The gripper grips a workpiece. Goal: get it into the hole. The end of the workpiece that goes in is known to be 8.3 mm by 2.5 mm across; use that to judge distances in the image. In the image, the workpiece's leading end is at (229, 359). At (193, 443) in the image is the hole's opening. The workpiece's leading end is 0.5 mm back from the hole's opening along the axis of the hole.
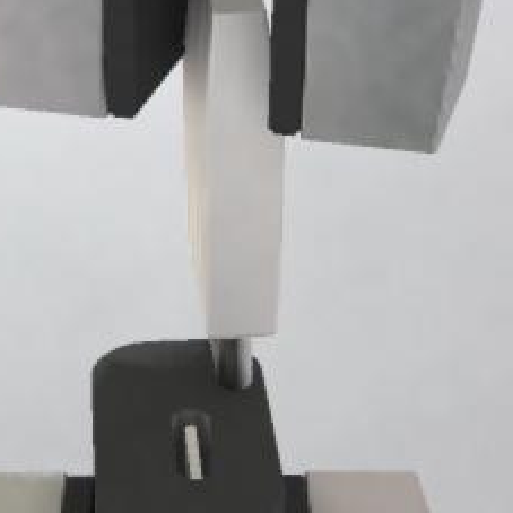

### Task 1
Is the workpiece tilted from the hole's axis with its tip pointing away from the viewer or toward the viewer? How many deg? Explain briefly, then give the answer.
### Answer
Tip at (229, 359)
20 mm back along its center line: (230, 115)
If it were straight, that would be at (234, 103)
The difference has a component of 10.5 px toward the viewer
At about 6.02 px/mm, that's 10.5 / 6.02 = 1.7 mm
Its back end leans asin(1.7 / 20) = 5° that way, so its tip points away from the viewer
=> 5° away
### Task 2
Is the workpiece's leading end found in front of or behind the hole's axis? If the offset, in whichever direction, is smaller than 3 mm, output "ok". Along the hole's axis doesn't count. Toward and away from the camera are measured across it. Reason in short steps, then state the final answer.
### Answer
Tip at (229, 359), hole at (193, 443)
Gap along the axis ≈ 0.5 mm
Pushed straight in, it lands at (229, 364)
Its miss has a component of 78.8 px away from the viewer
Scale that way ≈ 7.59 px/mm
Offset = 78.8 / 7.59 = 10.4 mm
=> Behind
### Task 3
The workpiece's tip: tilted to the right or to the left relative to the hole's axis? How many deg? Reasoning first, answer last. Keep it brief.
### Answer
Tip at (229, 359)
20 mm back along its center line: (230, 115)
If it were straight, that would be at (234, 103)
The difference has a component of 4.1 px to the left
At about 15.08 px/mm, that's 4.1 / 15.08 = 0.3 mm
Its back end leans asin(0.3 / 20) = 1° that way, so its tip points to the right
=> 1° right
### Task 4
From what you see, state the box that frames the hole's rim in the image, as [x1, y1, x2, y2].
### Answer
[171, 410, 216, 479]
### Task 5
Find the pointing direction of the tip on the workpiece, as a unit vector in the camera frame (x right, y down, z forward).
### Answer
[0.05, 0.74, 0.68]
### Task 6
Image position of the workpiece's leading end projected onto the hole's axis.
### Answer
(193, 437)
